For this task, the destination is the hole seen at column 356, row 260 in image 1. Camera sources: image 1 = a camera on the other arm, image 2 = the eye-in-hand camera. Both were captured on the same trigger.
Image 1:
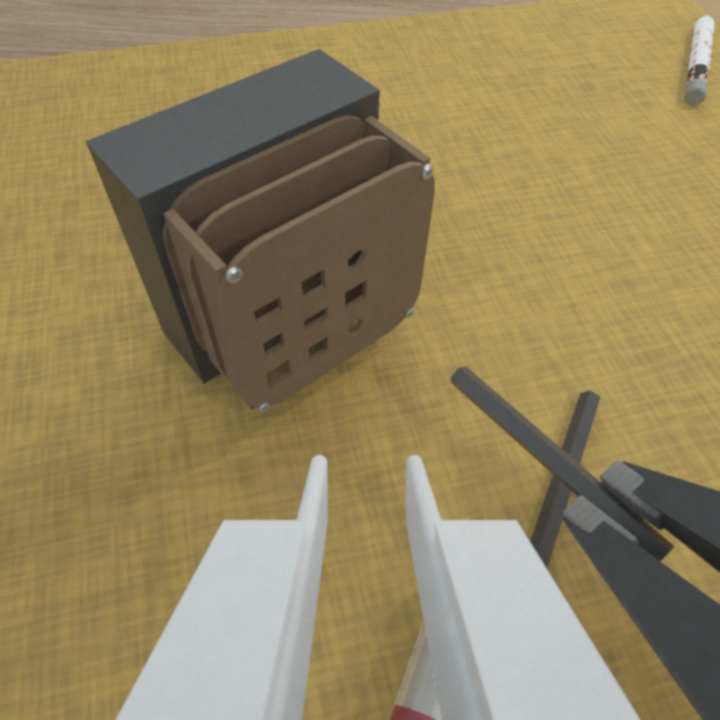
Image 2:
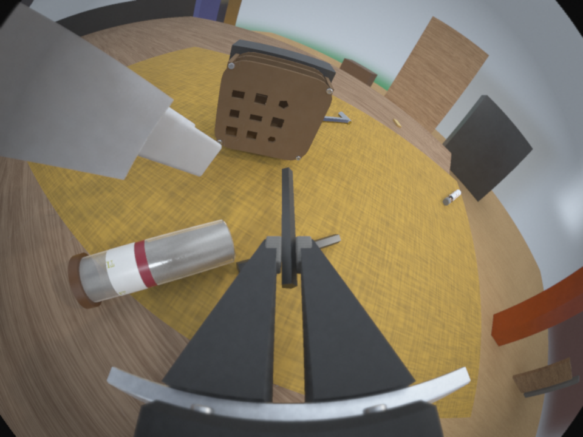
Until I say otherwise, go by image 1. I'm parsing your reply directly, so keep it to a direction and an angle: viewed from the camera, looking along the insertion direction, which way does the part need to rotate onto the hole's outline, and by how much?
clockwise 17°

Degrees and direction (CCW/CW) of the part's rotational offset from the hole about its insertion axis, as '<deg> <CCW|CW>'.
17 CCW

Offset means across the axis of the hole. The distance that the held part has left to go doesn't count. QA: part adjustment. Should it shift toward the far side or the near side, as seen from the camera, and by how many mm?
Near side, 30.2 mm

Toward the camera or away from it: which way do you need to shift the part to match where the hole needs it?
Toward

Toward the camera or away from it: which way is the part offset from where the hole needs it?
Away

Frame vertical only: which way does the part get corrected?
Toward the top

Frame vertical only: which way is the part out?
Toward the bottom

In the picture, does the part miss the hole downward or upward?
It misses downward in the picture.

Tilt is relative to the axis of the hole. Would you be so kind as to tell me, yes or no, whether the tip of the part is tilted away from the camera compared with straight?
Yes

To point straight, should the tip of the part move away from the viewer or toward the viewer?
toward

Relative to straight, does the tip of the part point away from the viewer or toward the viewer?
away
